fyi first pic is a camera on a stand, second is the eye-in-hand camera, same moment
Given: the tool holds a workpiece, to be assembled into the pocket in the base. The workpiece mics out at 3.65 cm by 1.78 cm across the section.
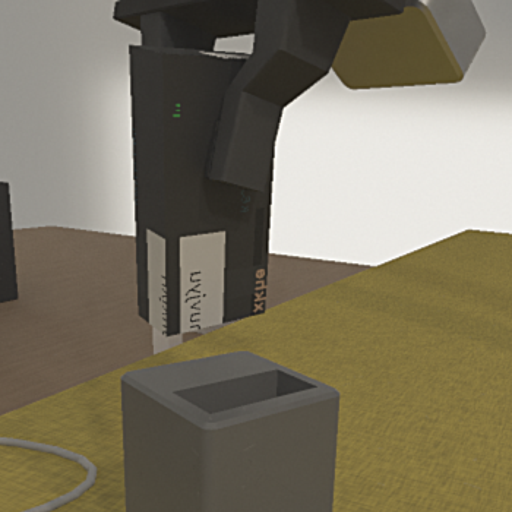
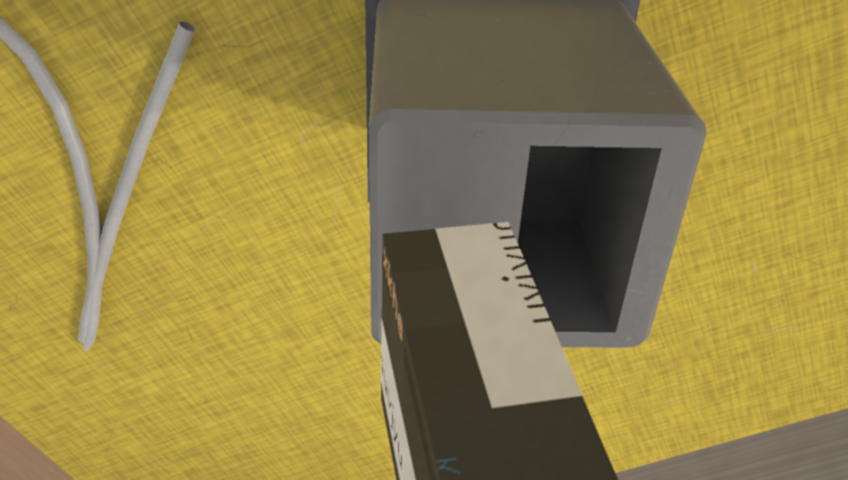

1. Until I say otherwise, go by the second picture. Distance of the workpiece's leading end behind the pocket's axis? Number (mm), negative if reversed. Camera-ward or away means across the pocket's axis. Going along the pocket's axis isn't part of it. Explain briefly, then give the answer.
The second picture: tip at (438, 318), pocket at (577, 247)
The first picture: tip at (203, 314), pocket at (247, 389)
Let g be the gap along the axis, d the offset away from the second picture's camera, and s the offset to the right in the second picture
s ≈ -24.2 mm
In the second picture it looks 4.2 mm out along the axis: 0.62 g + 0.77 d + 0.11 s = 4.2
In the first picture it looks 24.4 mm out along the axis: 0.94 g - 0.26 d - 0.22 s = 24.4
Solving: g = 18.6 mm, d = -6.1 mm
=> -6.1
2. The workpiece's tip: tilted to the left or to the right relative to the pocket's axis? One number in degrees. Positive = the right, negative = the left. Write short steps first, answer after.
Tip at (438, 318)
20 mm back along its center line: (469, 425)
If it were straight, that would be at (444, 418)
The difference has a component of 21.2 px to the right
At about 7.42 px/mm, that's 21.2 / 7.42 = 2.9 mm
Its tail end leans asin(2.9 / 20) = 8° that way, so its tip points to the left
=> -8
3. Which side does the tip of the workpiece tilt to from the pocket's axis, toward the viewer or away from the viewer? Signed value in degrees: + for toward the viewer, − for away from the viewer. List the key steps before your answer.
If it were straight, the workpiece would be seen about 42° from end-on
It's seen about 49° from end-on
Its tail end leans 49 - 42 = 7° away from the viewer, so its tip points toward the viewer
=> 7
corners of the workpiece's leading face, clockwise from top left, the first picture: (138, 315), (235, 294), (264, 313), (166, 337)
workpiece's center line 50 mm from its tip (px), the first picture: (205, 158)
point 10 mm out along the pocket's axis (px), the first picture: (247, 358)
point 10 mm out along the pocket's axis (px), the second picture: (588, 283)
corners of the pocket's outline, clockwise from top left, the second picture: (530, 145), (661, 147), (616, 332), (505, 331)
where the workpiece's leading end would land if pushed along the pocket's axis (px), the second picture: (434, 246)
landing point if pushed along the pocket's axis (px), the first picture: (203, 368)
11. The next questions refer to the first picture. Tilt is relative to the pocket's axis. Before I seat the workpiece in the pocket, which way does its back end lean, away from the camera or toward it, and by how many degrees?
Toward the camera, by 11 degrees.
